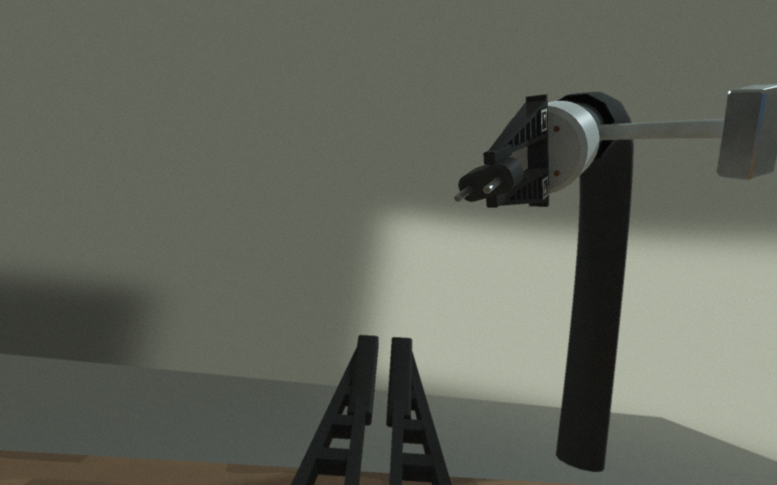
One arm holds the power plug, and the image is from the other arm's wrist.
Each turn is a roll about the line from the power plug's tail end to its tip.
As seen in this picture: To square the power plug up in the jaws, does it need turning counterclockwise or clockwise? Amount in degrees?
16° clockwise
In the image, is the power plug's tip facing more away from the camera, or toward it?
Toward
